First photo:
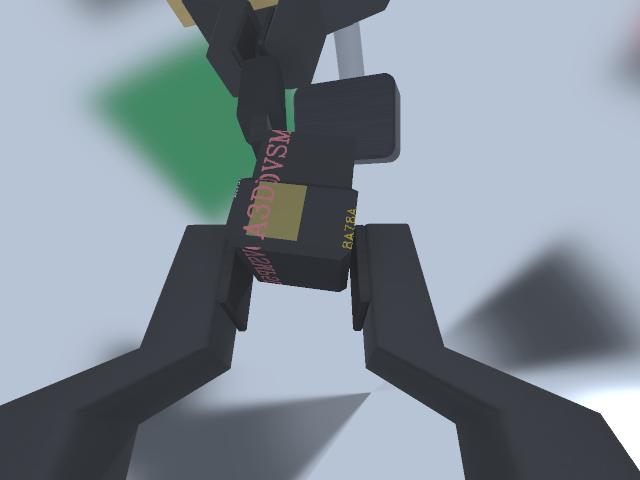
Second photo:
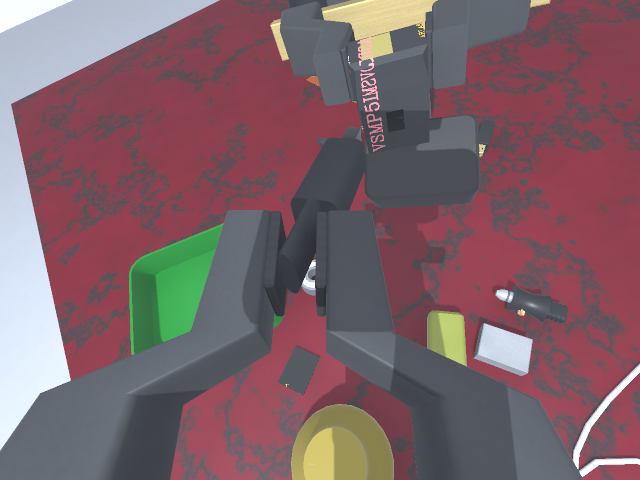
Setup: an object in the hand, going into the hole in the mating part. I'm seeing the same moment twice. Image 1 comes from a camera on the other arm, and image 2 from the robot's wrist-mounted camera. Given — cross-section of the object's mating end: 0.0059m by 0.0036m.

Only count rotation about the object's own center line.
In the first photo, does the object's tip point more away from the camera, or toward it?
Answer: toward
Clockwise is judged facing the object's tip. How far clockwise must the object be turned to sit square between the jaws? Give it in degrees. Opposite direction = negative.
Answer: -7.4
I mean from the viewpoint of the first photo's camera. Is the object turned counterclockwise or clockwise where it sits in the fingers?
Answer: clockwise
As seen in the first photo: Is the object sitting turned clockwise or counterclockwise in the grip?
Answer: clockwise
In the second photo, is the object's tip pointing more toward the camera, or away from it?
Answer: away
